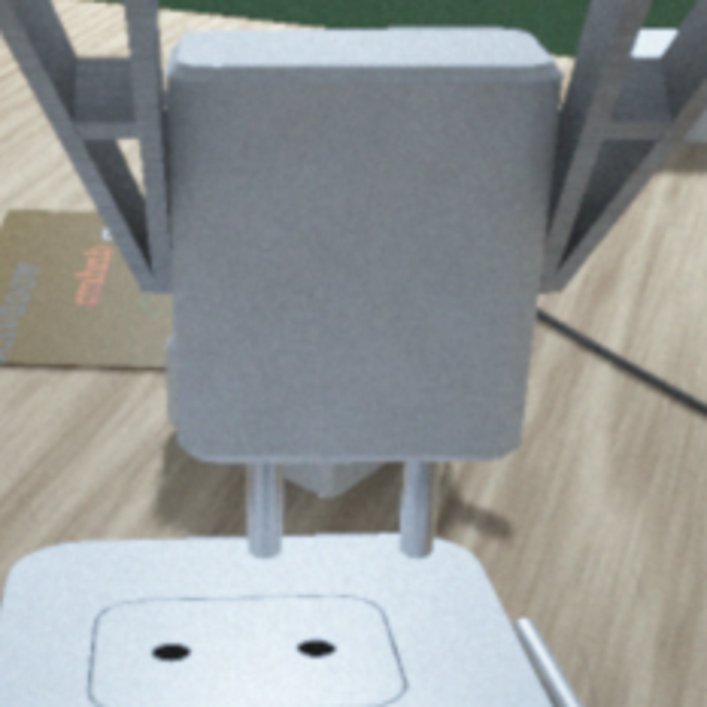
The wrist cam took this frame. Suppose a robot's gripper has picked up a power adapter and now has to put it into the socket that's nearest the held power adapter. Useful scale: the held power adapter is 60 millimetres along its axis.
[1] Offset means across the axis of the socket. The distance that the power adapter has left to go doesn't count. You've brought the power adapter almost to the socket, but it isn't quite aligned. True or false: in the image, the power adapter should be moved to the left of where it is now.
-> True
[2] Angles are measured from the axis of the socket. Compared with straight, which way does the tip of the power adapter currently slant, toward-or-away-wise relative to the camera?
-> Away from the camera
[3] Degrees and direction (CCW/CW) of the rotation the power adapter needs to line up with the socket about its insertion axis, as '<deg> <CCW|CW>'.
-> 3 CCW
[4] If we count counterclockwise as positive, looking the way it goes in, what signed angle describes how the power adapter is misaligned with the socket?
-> -3°
